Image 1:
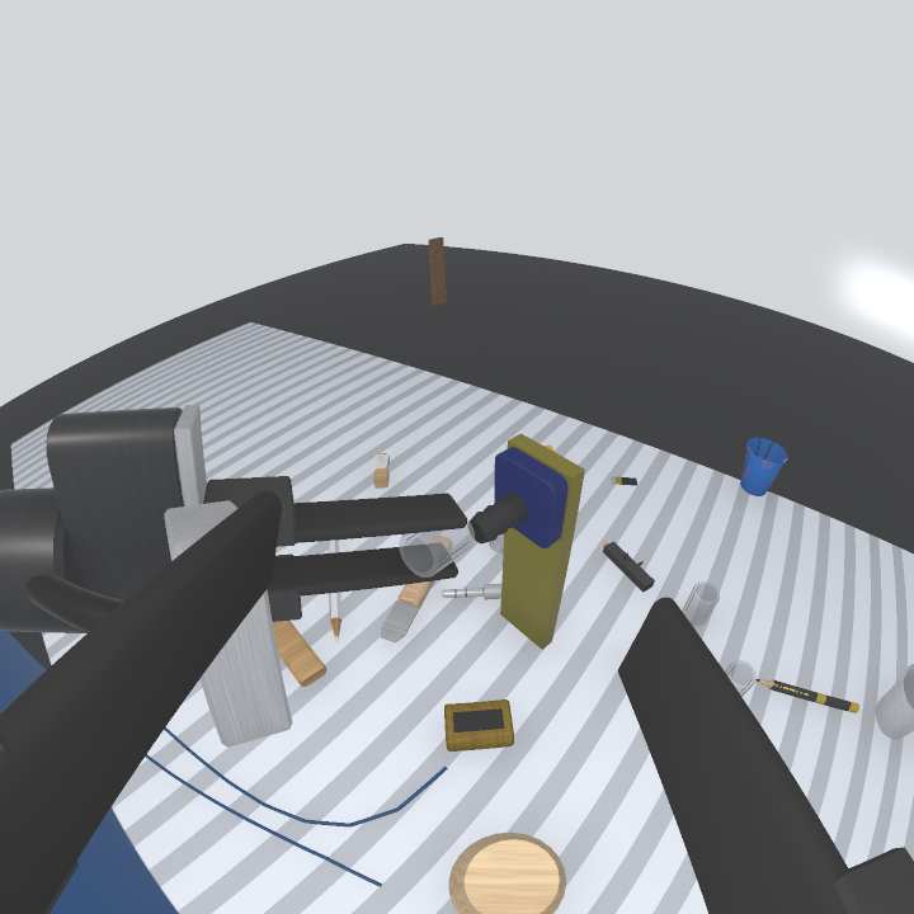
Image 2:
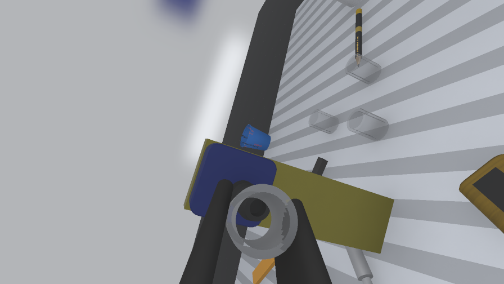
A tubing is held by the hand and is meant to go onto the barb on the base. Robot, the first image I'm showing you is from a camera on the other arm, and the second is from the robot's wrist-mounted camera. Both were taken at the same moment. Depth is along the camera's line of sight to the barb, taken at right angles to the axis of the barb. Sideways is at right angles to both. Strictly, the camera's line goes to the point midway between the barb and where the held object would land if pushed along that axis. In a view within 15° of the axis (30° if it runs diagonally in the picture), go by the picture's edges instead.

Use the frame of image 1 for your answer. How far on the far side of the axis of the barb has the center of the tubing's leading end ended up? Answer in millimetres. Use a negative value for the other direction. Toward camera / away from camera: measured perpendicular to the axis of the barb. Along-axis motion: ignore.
-2.8
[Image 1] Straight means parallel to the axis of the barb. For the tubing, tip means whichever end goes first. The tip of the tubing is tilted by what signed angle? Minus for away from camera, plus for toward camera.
-19.9°
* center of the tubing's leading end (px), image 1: (455, 530)
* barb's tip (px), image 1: (476, 532)
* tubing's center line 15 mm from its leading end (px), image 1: (435, 543)
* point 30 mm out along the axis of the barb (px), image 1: (425, 564)
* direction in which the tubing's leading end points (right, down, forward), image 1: [0.58, -0.27, 0.77]
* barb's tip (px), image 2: (258, 207)
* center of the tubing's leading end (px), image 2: (251, 218)
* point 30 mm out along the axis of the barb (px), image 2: (288, 233)
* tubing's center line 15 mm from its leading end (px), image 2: (257, 219)
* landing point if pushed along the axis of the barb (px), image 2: (244, 210)
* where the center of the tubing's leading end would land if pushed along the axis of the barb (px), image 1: (472, 520)
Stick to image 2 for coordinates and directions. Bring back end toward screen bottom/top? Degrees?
Toward screen bottom, 17.3°
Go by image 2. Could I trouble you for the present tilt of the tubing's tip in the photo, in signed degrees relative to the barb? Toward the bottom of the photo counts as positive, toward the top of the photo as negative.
+17.3°
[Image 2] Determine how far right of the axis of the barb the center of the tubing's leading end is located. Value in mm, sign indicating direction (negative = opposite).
-6.3
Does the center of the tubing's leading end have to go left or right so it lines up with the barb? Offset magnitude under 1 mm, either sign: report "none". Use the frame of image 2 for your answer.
right
